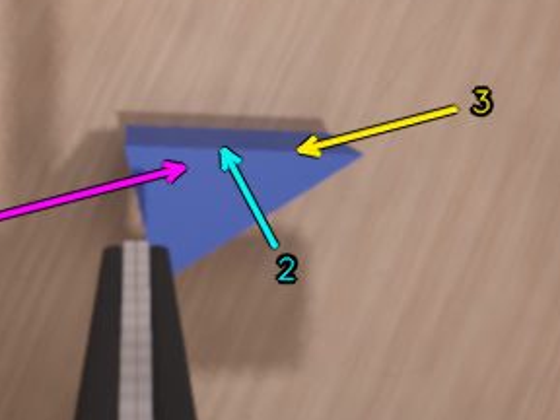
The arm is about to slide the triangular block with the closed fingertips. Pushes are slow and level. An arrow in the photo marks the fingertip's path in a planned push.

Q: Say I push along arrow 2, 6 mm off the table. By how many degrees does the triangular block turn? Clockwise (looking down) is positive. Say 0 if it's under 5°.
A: -35

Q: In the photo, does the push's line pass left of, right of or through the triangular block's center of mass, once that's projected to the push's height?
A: Right of it

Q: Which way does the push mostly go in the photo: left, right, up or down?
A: up
